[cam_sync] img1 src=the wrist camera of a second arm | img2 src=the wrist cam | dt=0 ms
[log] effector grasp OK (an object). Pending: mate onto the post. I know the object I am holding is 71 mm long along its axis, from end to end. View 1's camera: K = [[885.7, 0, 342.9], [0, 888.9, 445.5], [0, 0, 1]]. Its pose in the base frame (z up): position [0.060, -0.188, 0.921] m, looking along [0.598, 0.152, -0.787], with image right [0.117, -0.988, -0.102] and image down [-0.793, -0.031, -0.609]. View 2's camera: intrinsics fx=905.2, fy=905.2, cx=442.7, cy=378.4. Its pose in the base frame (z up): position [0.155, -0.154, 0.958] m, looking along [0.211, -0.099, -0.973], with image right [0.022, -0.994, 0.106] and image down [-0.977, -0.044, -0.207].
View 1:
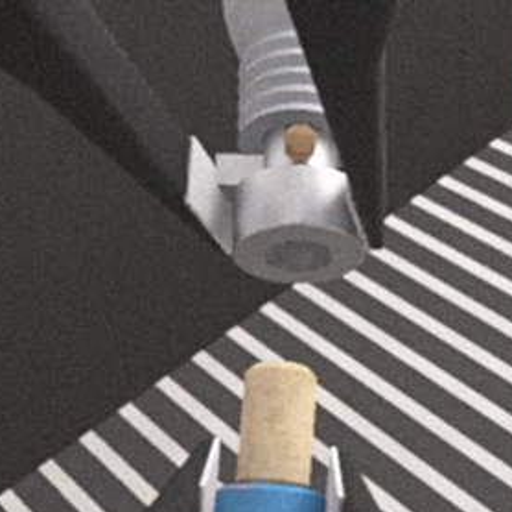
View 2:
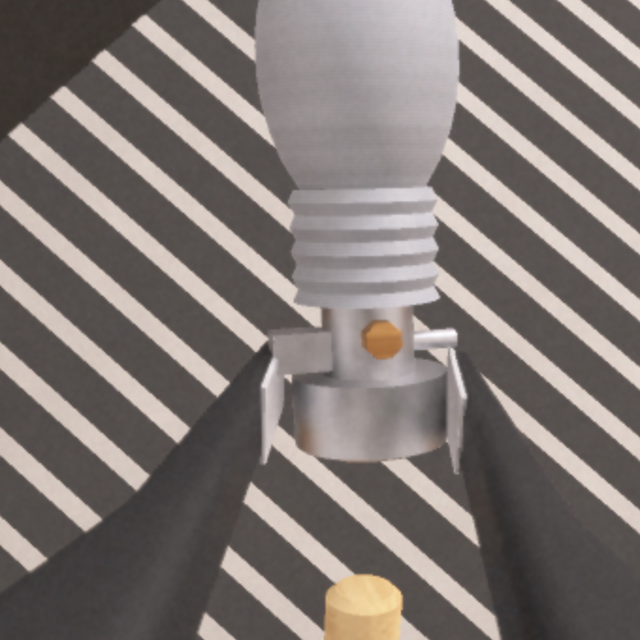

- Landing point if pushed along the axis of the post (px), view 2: (364, 570)
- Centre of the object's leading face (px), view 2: (372, 439)
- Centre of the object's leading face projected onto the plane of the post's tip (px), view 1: (289, 378)
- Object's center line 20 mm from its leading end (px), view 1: (298, 151)
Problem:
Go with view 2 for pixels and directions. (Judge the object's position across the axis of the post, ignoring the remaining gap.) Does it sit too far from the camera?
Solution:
Yes.
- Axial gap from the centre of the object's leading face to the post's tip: 21.4 mm
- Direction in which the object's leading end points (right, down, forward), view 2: [0.02, 0.98, 0.21]
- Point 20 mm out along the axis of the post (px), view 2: (371, 461)
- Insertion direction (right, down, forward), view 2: [-0.07, 0.97, 0.25]
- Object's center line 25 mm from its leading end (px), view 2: (365, 272)
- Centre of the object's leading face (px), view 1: (298, 256)
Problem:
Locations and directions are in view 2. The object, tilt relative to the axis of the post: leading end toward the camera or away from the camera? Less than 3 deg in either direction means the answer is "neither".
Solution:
neither
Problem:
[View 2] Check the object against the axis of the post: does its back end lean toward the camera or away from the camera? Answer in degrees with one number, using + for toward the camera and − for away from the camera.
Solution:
-2
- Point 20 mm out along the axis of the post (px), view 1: (291, 250)
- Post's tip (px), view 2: (364, 588)
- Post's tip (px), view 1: (281, 368)
